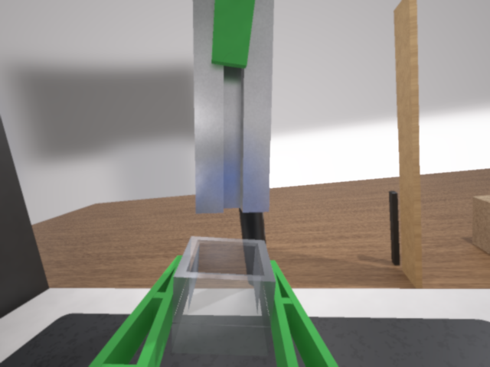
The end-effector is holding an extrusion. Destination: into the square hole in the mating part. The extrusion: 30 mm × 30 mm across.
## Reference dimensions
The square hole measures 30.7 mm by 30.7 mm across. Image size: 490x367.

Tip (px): [230, 205]
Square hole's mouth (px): [226, 255]
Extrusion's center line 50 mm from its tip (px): [230, 94]
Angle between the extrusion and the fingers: 6 degrees
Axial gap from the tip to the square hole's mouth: 25.8 mm
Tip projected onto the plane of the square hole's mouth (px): [226, 256]
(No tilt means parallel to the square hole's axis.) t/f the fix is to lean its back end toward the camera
true
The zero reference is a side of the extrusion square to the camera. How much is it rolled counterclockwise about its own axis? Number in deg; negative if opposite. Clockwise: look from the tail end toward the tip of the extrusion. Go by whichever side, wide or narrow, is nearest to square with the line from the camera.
5
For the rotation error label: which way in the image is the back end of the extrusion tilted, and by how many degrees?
Left, 4°
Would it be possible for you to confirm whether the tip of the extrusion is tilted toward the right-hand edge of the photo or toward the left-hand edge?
It is tilted toward the right-hand edge.
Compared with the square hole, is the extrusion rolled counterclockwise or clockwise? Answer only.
Counterclockwise
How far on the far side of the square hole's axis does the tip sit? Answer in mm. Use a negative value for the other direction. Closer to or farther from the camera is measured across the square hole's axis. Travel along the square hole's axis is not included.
-1.0
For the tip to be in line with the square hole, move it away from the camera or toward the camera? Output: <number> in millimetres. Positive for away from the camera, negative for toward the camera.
1.0
